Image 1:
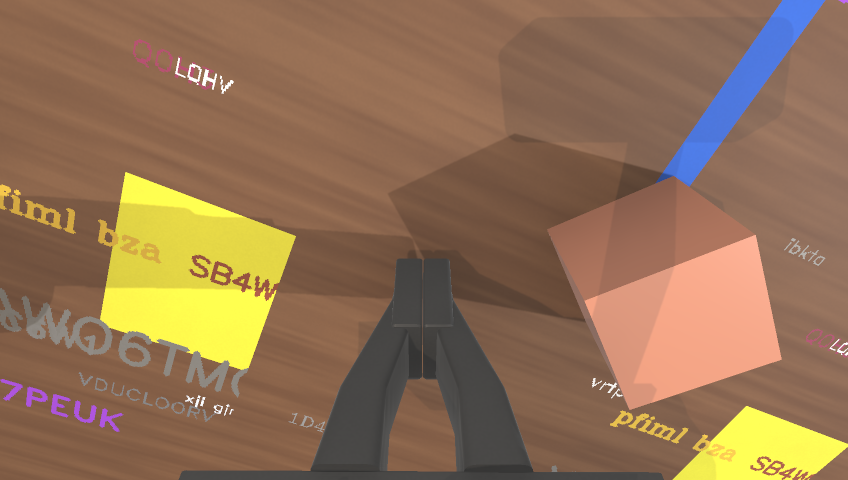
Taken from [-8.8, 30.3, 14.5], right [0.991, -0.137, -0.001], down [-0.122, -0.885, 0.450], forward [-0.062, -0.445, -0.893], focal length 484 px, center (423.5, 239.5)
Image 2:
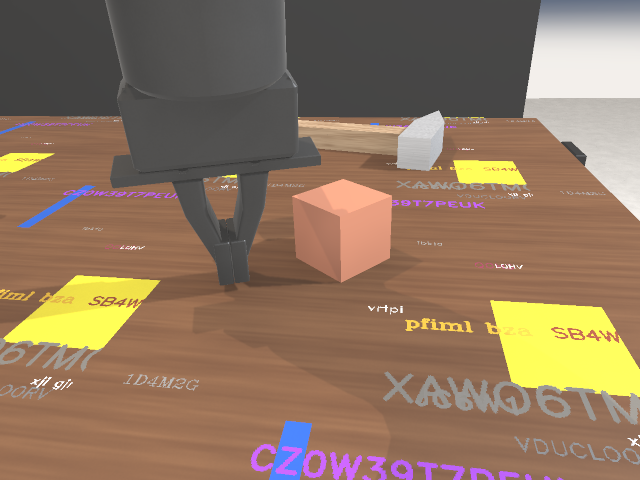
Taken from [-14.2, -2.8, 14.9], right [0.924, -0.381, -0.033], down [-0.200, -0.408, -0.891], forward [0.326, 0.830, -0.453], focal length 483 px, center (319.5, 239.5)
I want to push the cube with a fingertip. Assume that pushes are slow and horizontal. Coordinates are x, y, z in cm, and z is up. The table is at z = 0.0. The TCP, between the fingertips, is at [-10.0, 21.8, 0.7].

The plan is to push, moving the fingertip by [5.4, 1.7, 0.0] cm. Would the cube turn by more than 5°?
Yes.

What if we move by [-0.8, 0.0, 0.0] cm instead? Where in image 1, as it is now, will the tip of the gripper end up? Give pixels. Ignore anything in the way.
[400, 287]

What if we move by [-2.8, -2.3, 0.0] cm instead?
[355, 349]
